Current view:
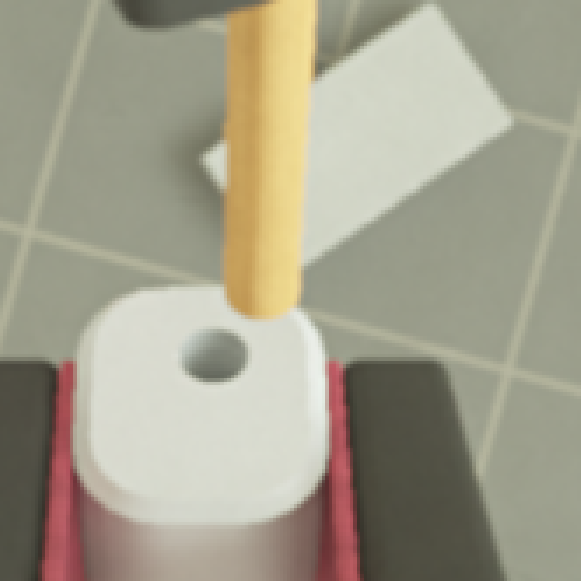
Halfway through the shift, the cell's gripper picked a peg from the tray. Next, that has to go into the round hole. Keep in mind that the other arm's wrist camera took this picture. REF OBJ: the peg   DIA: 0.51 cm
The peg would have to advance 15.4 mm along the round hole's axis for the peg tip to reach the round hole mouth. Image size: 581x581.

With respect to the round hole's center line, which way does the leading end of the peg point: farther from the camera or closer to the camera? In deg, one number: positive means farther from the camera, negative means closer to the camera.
0.0

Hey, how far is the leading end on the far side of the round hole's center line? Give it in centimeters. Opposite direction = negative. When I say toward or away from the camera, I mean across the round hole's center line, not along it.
-0.7

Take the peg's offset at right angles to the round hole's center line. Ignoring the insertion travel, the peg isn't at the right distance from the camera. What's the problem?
It's too close to the camera.

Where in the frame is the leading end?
[261, 292]

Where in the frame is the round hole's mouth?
[213, 354]

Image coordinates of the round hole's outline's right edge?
[250, 355]

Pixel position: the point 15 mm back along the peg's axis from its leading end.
[266, 138]

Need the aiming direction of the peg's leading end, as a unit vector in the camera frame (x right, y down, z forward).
[0.00, 0.65, 0.76]

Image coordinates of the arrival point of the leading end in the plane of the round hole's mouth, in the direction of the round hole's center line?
[256, 425]

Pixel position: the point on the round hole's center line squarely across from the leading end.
[215, 220]
